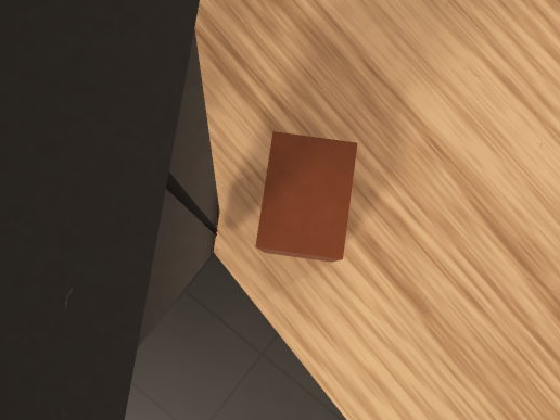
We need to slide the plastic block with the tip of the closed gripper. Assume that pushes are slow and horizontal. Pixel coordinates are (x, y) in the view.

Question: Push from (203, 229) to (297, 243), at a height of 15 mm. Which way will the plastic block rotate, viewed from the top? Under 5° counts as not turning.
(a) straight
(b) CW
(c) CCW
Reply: c

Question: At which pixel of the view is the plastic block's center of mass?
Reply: (305, 204)

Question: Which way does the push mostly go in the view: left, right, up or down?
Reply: right
